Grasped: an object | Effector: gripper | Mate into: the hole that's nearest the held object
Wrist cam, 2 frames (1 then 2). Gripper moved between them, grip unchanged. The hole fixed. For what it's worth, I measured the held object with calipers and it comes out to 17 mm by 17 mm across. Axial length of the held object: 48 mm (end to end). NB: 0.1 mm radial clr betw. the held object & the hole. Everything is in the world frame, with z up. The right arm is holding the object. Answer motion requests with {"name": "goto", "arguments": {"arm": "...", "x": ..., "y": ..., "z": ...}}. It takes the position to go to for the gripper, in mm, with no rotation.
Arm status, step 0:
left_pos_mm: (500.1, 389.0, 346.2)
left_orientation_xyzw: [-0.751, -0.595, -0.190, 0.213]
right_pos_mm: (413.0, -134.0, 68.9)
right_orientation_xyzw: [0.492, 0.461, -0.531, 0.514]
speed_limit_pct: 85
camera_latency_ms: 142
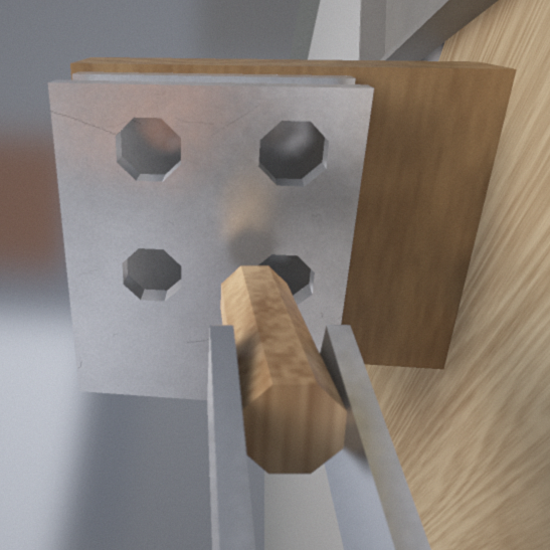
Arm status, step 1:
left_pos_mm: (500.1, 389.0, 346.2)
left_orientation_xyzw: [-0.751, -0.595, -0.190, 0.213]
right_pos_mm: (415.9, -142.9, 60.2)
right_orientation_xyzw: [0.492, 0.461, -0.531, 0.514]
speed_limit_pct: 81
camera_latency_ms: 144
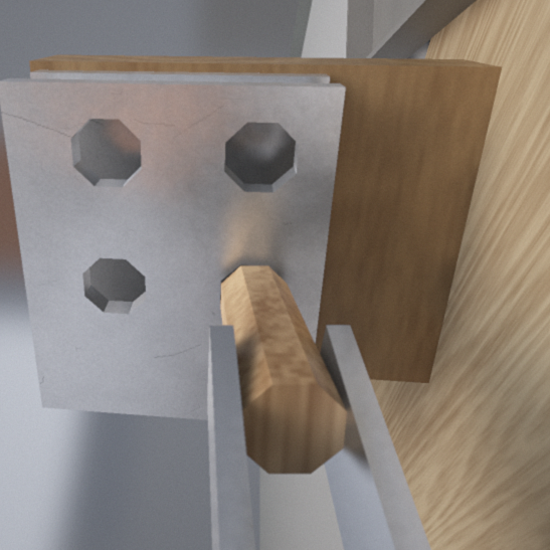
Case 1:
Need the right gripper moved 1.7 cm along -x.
{"name": "goto", "arguments": {"arm": "right", "x": 398.9, "y": -142.9, "z": 60.2}}

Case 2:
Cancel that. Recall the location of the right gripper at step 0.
(413.0, -134.0, 68.9)

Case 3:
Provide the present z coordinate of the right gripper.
60.2
